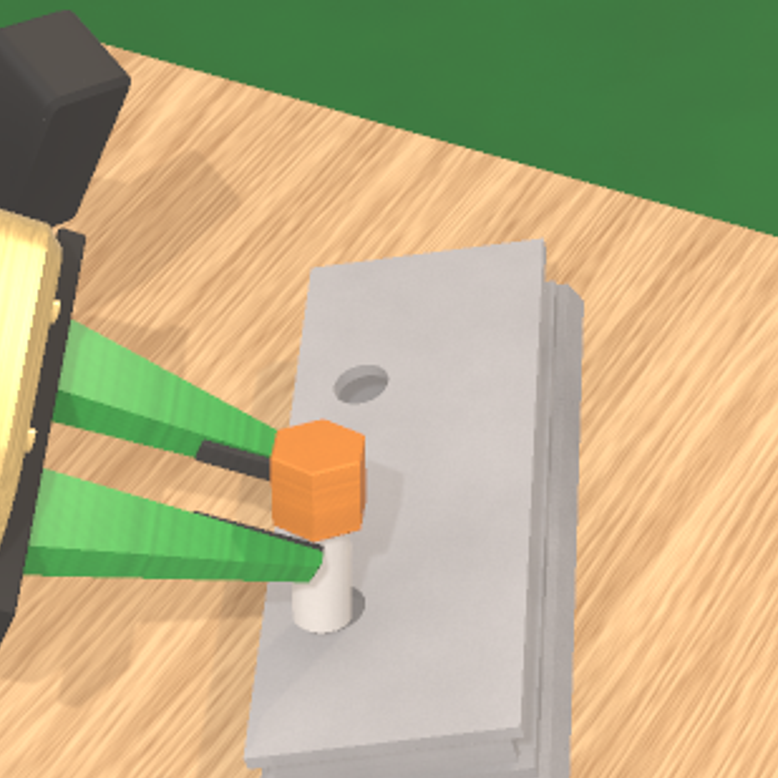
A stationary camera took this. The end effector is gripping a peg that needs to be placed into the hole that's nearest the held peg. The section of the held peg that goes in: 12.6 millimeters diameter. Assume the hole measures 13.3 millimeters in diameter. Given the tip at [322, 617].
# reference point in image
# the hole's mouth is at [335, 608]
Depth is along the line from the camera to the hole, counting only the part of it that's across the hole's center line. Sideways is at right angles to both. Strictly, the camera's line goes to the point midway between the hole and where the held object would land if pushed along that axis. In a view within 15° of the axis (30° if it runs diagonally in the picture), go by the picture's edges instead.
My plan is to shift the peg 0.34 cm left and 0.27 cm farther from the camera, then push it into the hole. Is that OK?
No. That move goes the wrong way. Swing the peg's rear end 16° left and 6° closer to the camera, pivoting on its tip. Move the peg 0.34 cm right and 0.27 cm farther from the camera. Then slide it straight in.
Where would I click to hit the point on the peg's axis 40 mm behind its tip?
[318, 465]
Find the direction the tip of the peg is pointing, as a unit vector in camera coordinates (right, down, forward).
[-0.10, 0.81, 0.58]
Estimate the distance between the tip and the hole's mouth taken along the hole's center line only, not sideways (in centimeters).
0.18 cm
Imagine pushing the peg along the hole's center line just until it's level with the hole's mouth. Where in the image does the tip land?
[324, 622]
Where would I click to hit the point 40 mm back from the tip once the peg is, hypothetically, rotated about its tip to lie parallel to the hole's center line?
[269, 491]
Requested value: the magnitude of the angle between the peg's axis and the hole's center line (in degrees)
17°
